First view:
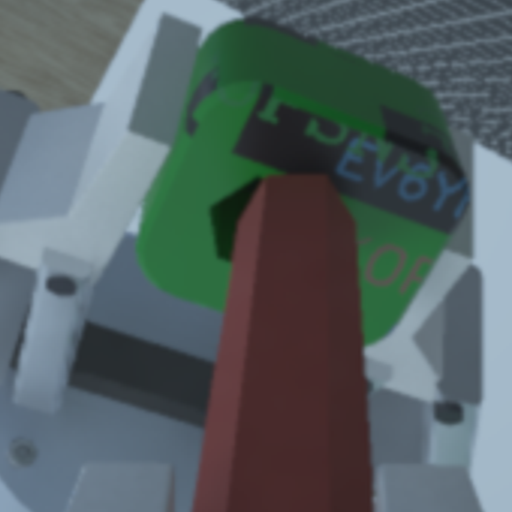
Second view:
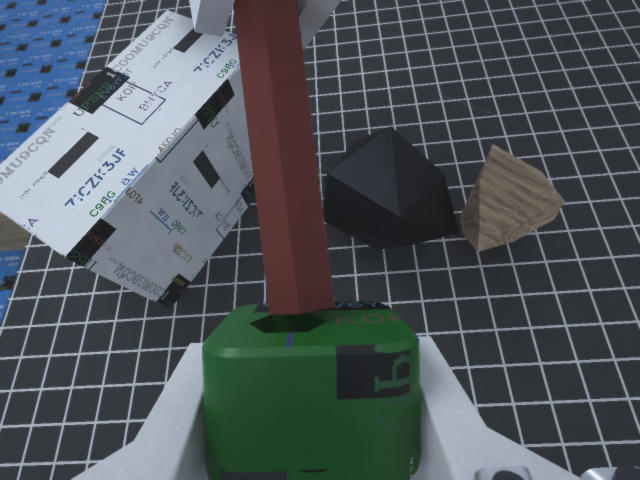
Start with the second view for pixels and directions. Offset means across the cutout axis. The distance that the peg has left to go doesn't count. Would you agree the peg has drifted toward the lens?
No

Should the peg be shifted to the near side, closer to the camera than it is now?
Yes

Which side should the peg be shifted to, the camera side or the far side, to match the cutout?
The camera side, 3 mm.

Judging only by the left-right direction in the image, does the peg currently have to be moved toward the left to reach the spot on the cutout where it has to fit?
Yes

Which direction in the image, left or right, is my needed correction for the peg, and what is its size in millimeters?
Left, 3 mm

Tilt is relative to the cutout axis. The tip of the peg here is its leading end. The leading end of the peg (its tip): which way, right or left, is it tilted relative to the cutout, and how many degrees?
Right, 6°

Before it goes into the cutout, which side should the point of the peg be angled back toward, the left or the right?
It should be angled back toward the left.

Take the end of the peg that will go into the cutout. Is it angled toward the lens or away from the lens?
Toward the lens

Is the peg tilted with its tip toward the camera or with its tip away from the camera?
It's tilted 5° with its tip toward the camera.

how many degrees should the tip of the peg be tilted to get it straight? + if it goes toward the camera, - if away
-5°
